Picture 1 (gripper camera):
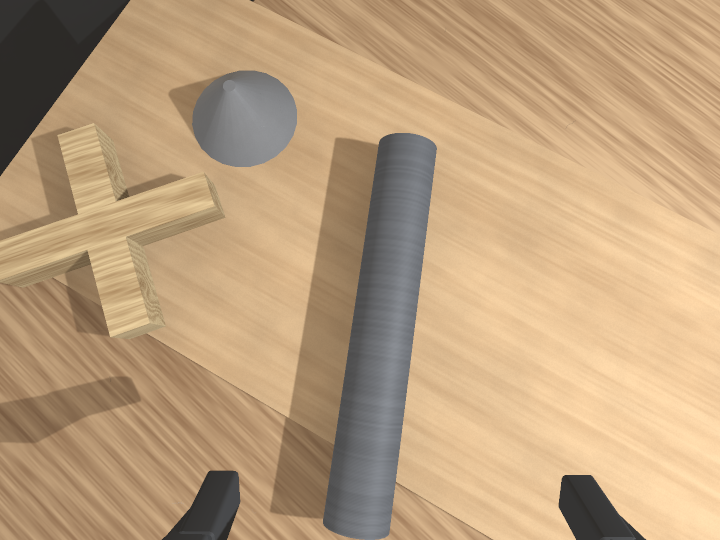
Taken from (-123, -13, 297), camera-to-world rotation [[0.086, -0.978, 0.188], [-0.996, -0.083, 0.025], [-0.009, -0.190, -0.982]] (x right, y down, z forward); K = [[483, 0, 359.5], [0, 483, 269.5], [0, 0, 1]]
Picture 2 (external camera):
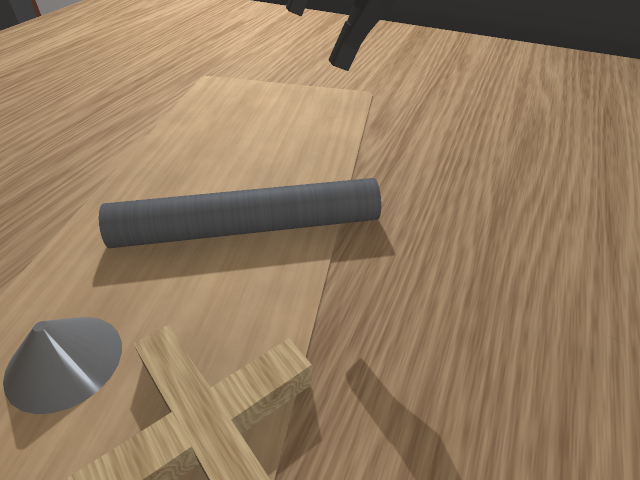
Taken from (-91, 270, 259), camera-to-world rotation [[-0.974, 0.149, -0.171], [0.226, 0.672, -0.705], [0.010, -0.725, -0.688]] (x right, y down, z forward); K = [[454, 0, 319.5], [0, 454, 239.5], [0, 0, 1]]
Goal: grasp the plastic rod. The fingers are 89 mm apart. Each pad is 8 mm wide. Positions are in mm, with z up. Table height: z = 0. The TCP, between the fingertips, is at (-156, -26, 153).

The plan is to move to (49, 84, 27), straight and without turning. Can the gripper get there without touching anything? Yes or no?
Yes

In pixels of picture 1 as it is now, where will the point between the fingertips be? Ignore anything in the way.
(232, 68)
